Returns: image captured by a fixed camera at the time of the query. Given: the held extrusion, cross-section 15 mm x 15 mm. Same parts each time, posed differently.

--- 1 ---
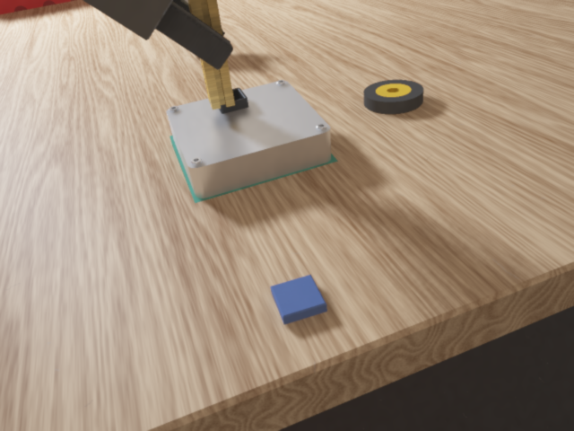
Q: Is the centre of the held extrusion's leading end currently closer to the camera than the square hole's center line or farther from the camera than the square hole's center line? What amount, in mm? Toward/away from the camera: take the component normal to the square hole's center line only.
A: closer, 8.6 mm
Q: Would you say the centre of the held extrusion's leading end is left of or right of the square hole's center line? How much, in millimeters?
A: left, 6.5 mm
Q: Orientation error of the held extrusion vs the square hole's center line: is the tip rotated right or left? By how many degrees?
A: 0°
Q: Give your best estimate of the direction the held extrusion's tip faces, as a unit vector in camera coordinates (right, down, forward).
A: [0.09, 0.76, 0.64]

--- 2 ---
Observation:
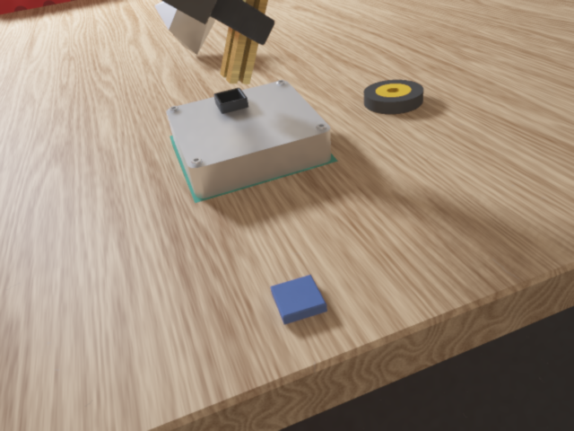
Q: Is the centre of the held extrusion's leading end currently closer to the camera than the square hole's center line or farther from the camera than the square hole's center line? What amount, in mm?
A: farther, 0.7 mm
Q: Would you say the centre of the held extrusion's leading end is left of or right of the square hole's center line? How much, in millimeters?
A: right, 4.8 mm
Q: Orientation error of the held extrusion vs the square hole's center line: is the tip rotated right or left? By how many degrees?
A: left, 20°
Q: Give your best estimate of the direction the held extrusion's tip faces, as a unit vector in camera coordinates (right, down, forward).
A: [-0.25, 0.79, 0.56]

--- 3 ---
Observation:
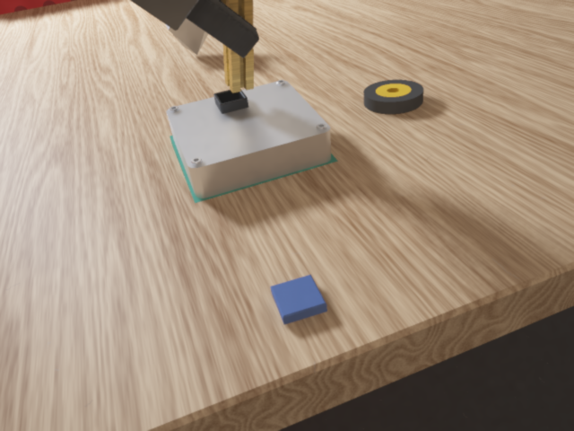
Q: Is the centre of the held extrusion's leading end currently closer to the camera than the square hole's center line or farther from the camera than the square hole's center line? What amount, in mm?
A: farther, 1.3 mm
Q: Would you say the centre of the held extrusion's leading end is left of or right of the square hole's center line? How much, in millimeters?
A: right, 7.2 mm
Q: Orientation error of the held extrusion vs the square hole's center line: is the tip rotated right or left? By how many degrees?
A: left, 7°
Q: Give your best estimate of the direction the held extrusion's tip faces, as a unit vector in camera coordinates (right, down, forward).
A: [-0.03, 0.74, 0.67]

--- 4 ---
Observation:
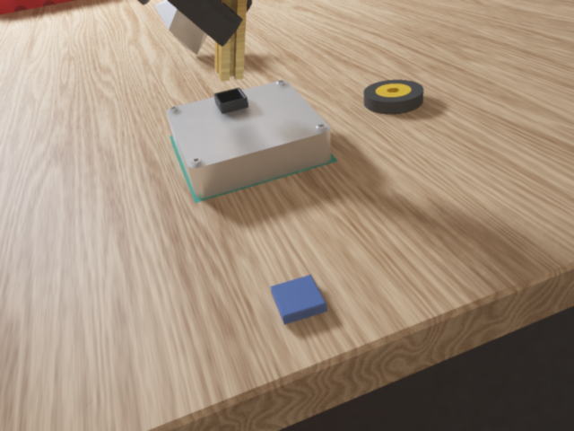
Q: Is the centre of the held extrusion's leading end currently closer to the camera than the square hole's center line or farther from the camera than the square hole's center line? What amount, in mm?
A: farther, 0.7 mm
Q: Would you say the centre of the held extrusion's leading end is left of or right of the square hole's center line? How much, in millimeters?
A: right, 1.7 mm
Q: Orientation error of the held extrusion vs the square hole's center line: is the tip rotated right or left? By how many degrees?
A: left, 9°
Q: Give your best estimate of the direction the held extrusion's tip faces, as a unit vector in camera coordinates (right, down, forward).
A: [-0.10, 0.66, 0.74]

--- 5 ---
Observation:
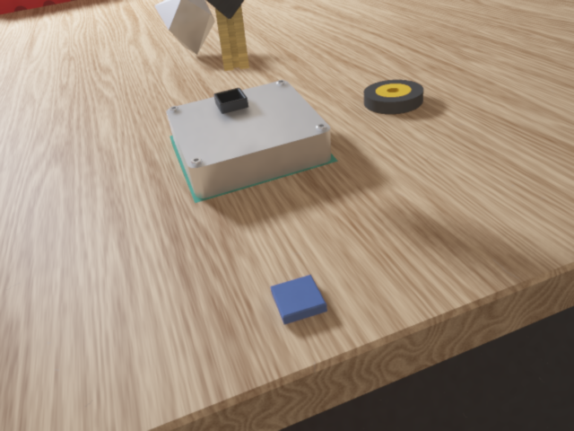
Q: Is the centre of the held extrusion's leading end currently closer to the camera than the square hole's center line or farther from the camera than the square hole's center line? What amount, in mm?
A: closer, 18.7 mm
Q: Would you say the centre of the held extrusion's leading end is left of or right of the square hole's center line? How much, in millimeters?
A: right, 7.0 mm
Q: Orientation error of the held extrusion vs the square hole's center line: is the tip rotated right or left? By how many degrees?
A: left, 1°
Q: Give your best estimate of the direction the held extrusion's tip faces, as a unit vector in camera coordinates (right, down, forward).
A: [0.09, 0.84, 0.54]
